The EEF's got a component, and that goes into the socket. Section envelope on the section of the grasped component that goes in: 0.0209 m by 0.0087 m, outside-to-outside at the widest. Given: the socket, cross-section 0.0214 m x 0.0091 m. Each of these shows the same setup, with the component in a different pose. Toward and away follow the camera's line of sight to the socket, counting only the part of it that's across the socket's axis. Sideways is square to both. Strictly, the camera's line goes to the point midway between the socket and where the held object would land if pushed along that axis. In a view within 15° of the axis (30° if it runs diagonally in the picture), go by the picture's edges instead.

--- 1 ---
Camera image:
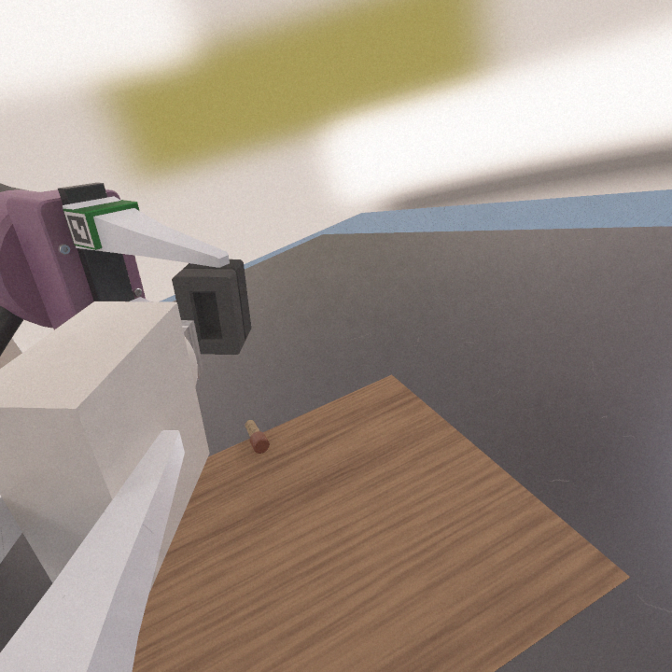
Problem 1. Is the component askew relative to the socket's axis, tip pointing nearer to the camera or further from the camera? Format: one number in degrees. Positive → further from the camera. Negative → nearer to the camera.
0
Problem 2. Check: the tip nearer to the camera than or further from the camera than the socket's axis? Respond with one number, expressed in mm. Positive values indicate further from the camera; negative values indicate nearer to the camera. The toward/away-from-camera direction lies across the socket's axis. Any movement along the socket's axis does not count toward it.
0.0
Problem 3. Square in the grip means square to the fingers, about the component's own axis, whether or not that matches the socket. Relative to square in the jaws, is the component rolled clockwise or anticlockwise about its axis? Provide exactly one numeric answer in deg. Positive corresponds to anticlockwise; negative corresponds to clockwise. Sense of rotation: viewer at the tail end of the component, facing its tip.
0
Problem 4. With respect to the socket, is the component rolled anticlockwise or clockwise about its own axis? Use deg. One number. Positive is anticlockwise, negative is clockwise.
0
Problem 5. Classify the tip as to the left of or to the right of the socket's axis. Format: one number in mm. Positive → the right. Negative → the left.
0.0
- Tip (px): [187, 344]
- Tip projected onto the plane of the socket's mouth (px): [207, 317]

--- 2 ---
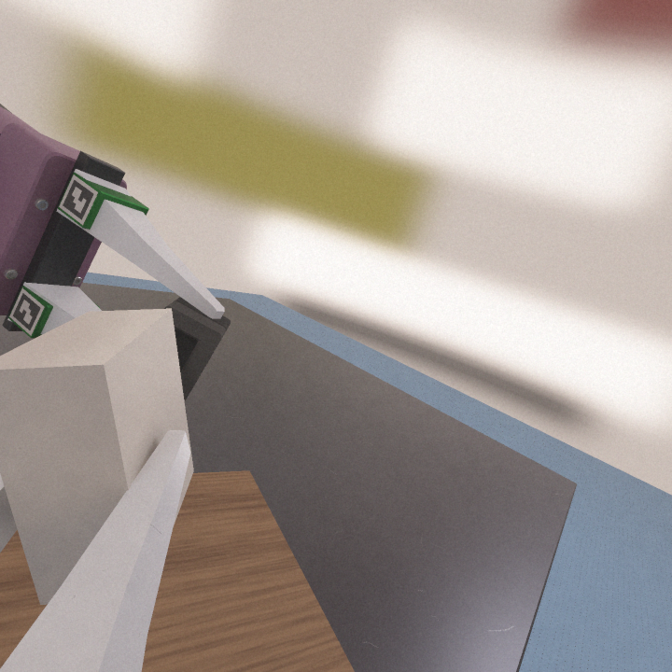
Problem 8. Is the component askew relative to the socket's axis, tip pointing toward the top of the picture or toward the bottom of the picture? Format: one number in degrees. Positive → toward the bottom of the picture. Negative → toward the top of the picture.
-1
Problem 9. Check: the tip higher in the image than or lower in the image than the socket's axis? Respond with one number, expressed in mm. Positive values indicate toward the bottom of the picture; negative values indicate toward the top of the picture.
1.8
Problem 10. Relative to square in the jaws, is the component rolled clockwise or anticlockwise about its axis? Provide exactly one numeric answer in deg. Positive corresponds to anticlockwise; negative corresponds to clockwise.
1
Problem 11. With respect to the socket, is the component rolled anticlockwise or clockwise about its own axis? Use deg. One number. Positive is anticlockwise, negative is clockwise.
33
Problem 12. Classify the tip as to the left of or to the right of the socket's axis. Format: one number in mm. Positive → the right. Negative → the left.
-0.8
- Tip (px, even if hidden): [168, 367]
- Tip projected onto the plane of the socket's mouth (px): [172, 363]

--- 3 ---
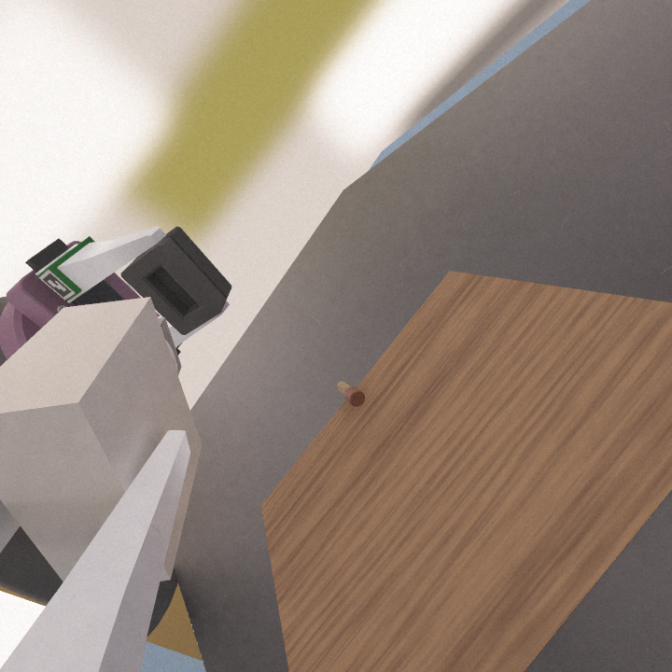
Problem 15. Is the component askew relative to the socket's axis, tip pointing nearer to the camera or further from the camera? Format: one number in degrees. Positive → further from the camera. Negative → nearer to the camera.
7
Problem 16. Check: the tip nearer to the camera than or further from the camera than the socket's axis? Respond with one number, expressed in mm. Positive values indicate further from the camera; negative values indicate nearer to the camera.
2.5
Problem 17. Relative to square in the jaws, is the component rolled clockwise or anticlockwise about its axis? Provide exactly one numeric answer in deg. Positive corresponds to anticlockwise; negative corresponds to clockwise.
4
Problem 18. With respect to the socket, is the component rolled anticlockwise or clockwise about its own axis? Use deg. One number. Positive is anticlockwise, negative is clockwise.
-28
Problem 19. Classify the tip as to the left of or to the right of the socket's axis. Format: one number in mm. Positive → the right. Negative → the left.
6.4
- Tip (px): [161, 343]
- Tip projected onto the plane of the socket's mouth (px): [184, 306]

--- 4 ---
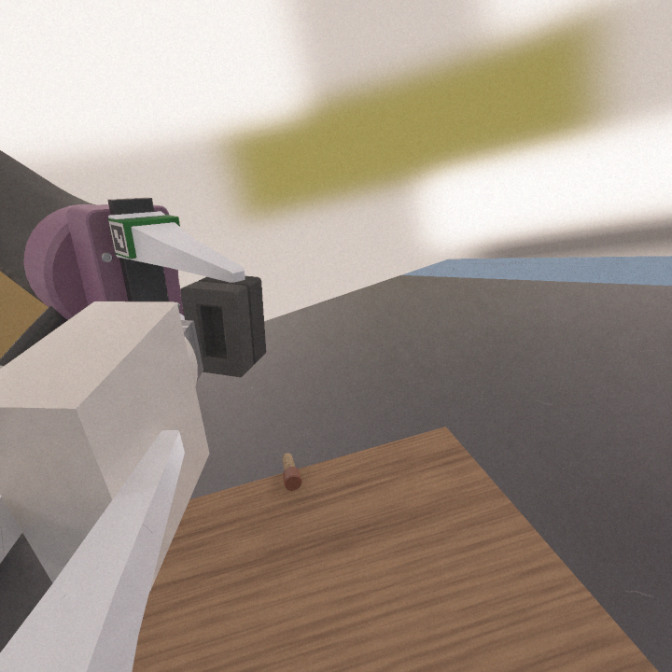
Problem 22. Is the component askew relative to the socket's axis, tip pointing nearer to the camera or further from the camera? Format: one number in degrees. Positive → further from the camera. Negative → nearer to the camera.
7
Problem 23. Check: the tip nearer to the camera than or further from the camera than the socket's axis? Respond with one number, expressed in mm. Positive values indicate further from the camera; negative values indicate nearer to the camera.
2.6
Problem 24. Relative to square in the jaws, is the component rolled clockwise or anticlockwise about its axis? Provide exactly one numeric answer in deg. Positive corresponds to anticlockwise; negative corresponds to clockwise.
0
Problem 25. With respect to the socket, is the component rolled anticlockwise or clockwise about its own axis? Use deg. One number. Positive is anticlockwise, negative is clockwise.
0
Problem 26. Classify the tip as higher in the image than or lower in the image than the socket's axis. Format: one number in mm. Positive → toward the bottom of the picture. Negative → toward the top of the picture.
-1.8
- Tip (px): [187, 344]
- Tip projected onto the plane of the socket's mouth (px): [205, 333]

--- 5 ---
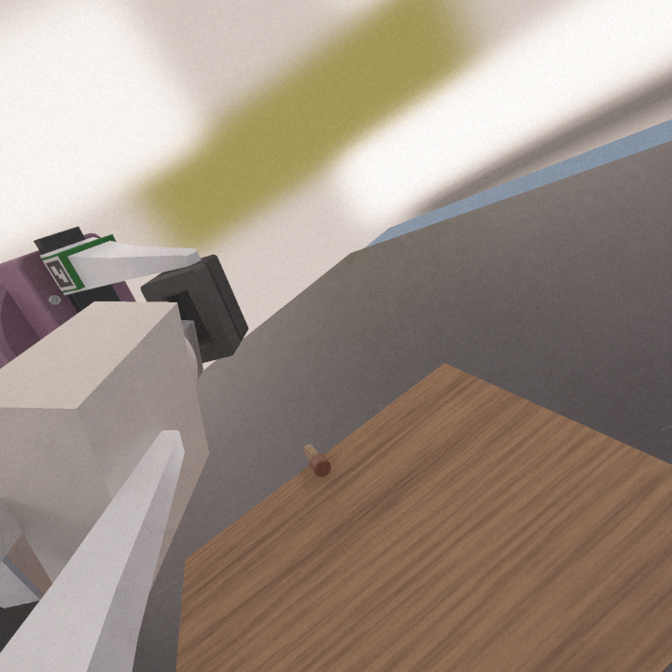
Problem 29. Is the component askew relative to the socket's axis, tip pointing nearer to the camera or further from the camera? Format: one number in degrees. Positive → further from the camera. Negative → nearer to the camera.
-2
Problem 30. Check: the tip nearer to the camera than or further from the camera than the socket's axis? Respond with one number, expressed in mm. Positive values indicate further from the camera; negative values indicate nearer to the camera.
3.2
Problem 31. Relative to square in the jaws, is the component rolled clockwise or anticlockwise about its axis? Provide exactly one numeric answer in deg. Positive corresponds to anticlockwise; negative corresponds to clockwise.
0
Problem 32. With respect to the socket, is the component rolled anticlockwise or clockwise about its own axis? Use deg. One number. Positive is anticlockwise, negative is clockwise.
-17
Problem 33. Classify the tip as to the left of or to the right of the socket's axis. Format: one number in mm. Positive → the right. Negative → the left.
5.1
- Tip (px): [187, 344]
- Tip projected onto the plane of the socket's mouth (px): [195, 336]

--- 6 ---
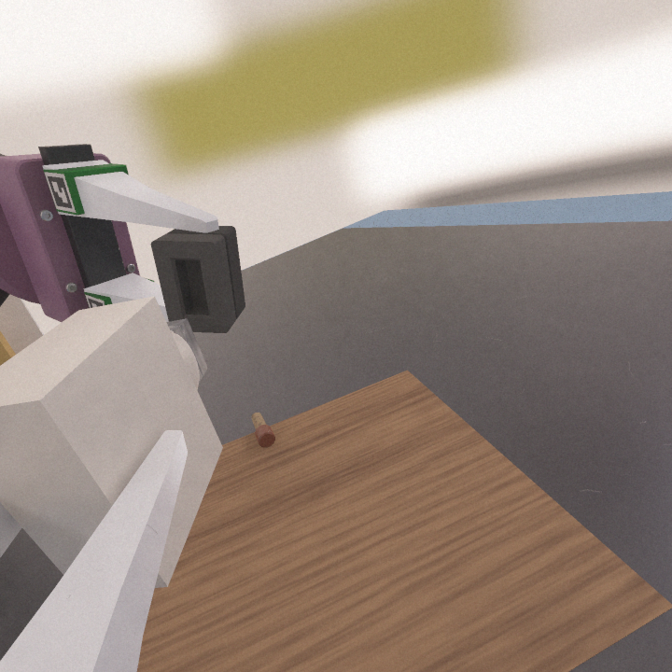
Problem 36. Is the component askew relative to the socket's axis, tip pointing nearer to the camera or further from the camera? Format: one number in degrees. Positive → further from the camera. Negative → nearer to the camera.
2
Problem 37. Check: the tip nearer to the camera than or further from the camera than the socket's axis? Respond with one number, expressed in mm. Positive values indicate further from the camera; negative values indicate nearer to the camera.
12.8
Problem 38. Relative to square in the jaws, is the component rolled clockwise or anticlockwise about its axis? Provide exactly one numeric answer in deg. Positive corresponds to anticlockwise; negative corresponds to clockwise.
11
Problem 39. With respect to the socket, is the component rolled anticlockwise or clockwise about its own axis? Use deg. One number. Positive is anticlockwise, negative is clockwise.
11
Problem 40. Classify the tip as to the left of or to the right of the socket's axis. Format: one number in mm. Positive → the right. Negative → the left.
12.0
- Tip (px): [187, 344]
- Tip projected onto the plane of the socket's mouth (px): [197, 332]

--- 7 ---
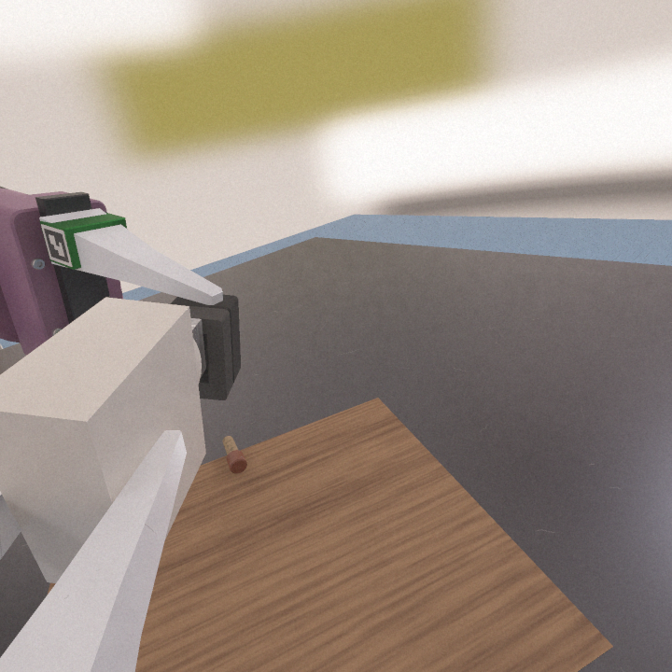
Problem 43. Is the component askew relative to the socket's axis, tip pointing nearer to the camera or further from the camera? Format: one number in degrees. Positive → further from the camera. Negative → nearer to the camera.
-2
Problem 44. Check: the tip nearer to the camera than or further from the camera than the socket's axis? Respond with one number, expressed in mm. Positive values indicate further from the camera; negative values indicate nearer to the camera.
-7.1
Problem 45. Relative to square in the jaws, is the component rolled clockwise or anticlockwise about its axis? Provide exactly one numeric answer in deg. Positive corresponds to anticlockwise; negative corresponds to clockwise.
-5
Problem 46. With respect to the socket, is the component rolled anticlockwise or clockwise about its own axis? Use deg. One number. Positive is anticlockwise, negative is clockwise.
0
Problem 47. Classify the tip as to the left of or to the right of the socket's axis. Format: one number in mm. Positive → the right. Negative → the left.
-3.9
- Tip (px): [192, 342]
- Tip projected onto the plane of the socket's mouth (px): [193, 341]

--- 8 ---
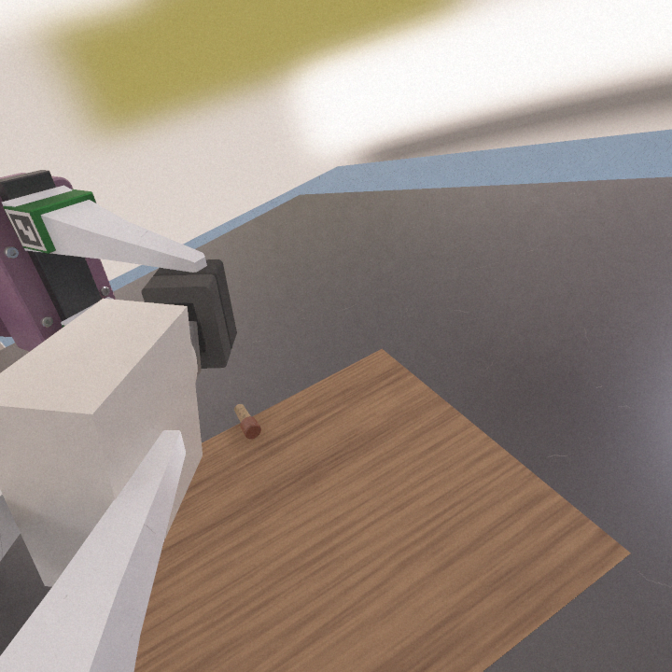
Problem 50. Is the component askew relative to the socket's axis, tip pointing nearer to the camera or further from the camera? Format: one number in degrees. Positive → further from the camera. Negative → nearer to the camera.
3
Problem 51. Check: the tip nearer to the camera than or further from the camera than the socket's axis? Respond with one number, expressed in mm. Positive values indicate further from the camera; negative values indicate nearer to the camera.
3.5
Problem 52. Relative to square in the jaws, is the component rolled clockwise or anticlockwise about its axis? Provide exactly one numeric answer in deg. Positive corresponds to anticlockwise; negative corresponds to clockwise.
-5
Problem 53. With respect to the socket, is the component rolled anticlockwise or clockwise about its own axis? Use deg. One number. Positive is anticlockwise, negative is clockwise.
-6
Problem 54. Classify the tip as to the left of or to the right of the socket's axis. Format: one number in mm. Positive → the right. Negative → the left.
2.5
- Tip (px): [187, 344]
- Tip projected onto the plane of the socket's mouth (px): [189, 340]
